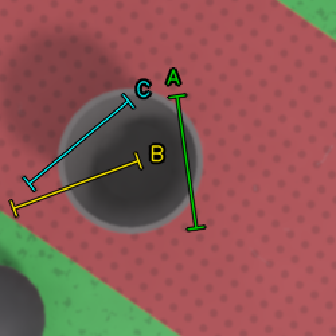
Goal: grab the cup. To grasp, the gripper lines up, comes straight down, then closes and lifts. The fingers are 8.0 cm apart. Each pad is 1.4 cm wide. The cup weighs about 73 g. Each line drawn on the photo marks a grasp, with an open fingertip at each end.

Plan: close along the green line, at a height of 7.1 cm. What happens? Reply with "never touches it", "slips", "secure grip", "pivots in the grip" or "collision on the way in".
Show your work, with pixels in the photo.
Open fingertips: (177, 96) and (196, 228)
Way in: clear.
The fingers overlap it by 2.3 cm from their tips.
They meet a corner or a slope.
That's too steep for friction to hold.
Answer: slips
